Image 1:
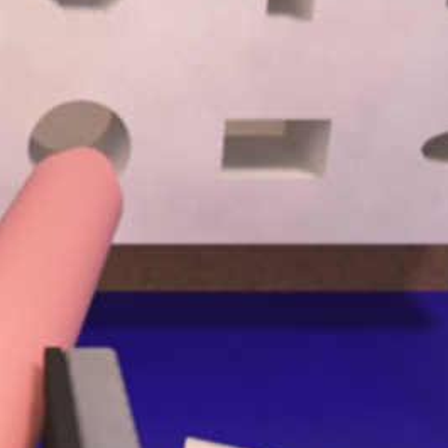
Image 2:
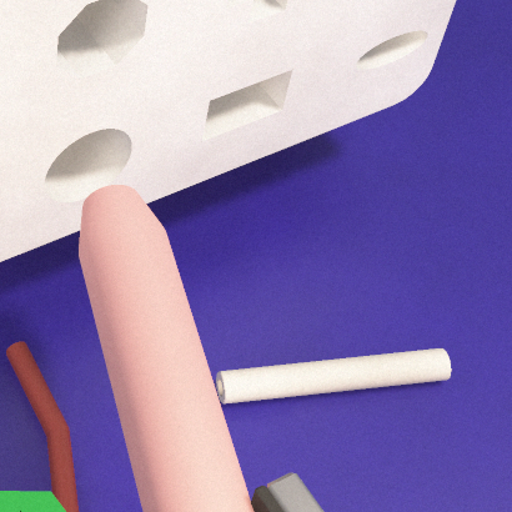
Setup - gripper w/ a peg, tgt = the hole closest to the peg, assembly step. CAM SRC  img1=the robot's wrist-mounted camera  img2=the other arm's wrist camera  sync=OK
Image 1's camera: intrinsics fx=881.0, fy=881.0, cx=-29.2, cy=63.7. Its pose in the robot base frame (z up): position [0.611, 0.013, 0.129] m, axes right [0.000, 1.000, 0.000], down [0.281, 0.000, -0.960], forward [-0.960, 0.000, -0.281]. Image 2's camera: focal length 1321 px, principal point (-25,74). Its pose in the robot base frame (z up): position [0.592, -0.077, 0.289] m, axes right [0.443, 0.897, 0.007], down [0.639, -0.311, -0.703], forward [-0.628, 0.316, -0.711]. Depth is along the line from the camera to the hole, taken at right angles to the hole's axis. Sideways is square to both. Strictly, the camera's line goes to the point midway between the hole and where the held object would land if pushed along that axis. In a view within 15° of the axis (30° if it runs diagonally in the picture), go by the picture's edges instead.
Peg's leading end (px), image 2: (110,203)
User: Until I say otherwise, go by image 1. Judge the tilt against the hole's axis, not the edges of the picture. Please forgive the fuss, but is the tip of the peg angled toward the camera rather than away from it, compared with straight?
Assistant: No
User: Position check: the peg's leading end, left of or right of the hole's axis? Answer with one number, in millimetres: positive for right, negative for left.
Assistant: -0.6
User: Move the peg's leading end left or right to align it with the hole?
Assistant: Right
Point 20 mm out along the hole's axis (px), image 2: (132,226)
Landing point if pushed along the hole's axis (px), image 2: (88,172)
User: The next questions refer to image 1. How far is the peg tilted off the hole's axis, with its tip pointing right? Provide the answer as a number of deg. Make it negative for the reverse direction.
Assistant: 17
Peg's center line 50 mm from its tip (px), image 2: (164,391)
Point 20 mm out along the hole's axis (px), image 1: (90,185)
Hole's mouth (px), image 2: (88,166)
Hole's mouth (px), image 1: (79,148)
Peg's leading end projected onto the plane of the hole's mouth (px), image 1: (79,157)
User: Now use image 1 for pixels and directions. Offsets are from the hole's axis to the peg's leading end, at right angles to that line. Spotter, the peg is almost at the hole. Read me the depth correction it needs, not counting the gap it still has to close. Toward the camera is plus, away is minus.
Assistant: +2.1 mm
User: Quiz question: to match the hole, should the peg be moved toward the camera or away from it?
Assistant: Toward it
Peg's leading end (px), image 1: (85,176)
